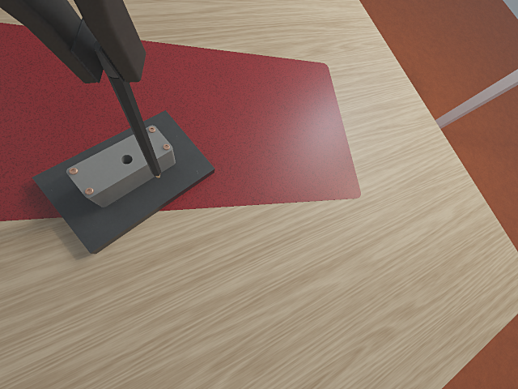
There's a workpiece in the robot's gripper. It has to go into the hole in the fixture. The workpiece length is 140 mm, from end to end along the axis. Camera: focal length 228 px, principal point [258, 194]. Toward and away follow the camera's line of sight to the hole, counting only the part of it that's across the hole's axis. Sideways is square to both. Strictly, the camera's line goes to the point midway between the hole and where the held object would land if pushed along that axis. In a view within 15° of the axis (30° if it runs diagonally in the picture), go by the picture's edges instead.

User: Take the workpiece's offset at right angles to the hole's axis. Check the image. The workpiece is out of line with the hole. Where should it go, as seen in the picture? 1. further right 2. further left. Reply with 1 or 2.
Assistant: 2

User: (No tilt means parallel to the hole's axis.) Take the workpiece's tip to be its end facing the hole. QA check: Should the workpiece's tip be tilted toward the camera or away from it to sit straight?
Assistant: The tip should be tilted 2° away from the camera.

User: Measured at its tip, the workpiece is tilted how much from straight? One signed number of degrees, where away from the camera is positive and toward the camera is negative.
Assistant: -2°

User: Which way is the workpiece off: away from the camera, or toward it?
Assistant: toward

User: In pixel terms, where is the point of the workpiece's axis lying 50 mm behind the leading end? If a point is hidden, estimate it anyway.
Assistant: [148, 152]

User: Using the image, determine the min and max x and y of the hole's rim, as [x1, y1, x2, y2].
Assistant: [121, 154, 132, 164]

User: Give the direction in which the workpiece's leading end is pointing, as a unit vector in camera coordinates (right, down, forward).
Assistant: [-0.24, 0.33, 0.91]

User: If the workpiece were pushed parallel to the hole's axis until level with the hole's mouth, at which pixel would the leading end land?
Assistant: [160, 181]

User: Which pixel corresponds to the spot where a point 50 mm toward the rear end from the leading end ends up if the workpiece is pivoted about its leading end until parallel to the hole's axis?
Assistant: [148, 154]

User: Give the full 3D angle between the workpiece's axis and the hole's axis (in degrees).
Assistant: 2°
